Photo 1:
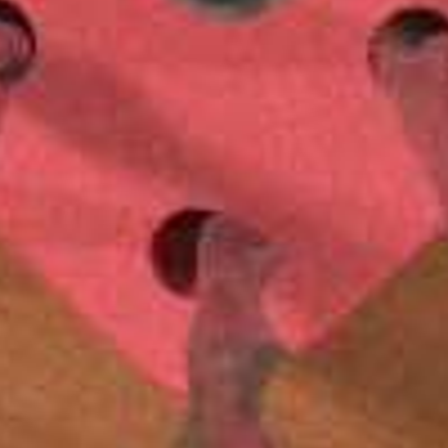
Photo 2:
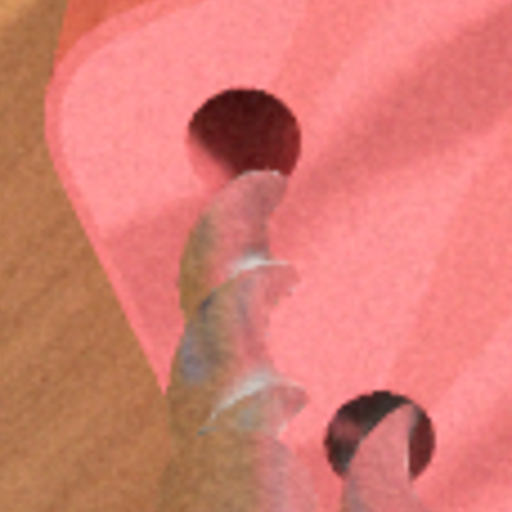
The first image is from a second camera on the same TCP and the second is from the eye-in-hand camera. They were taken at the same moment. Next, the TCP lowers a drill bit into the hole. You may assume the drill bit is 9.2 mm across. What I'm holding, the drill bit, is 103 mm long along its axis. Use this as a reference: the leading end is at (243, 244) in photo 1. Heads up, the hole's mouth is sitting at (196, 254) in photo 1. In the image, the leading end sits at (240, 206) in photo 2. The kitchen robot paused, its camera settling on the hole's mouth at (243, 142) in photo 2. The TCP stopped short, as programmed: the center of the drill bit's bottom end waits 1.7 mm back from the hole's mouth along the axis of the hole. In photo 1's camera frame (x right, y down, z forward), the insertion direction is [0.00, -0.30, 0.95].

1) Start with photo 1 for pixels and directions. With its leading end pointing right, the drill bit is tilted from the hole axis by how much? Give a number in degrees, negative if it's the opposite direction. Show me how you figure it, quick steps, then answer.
Leading end at (243, 244)
30 mm back along its center line: (238, 364)
If it were straight, that would be at (255, 352)
The difference has a component of 17.2 px left
At about 11.86 px/mm, that's 17.2 / 11.86 = 1.5 mm
Its tail end leans asin(1.5 / 30) = 3° that way, so its leading end points right
=> 3
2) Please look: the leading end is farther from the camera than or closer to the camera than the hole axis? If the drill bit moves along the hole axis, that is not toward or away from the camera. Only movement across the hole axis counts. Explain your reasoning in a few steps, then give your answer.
Photo 1: leading end at (243, 244), hole at (196, 254)
Photo 2: leading end at (240, 206), hole at (243, 142)
Let g be the gap along the axis, d the offset away from photo 1's camera, and s the offset to the right in photo 1
s ≈ 4.9 mm
In photo 1 it looks -0.8 mm out along the axis: 0.31 g + 0.95 d - 0.04 s = -0.8
In photo 2 it looks 5.3 mm out along the axis: 0.32 g - 0.3 d + 0.9 s = 5.3
Solving: g = 1.7 mm, d = -1.2 mm
=> closer
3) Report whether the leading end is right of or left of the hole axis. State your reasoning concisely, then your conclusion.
Leading end at (243, 244), hole at (196, 254)
Gap along the axis ≈ 1.7 mm
Pushed straight in, it lands at (243, 240)
Its miss has a component of 48.1 px right
Scale that way ≈ 9.87 px/mm
Offset = 48.1 / 9.87 = 4.9 mm
=> right
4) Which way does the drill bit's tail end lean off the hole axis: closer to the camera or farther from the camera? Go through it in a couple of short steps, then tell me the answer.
Leading end at (243, 244)
30 mm back along its center line: (238, 364)
If it were straight, that would be at (255, 352)
The difference has a component of 10.9 px farther from the camera
At about 11.04 px/mm, that's 10.9 / 11.04 = 1.0 mm
Its tail end leans asin(1.0 / 30) = 2° that way, so its leading end points closer to the camera
=> farther
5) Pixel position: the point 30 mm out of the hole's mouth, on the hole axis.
(198, 362)
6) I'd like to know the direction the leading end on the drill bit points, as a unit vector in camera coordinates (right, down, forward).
[0.04, -0.33, 0.94]
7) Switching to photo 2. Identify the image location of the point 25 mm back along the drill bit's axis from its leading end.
(239, 309)
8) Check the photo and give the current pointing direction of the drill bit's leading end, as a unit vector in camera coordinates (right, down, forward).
[0.02, -0.25, 0.97]
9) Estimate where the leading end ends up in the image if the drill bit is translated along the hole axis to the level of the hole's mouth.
(240, 199)
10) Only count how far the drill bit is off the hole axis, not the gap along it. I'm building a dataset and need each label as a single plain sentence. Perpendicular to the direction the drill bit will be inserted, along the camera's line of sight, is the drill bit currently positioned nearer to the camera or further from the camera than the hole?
It is positioned further from the camera.
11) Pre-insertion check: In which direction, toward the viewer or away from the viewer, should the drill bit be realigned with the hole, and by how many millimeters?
Toward the viewer, 5.0 mm
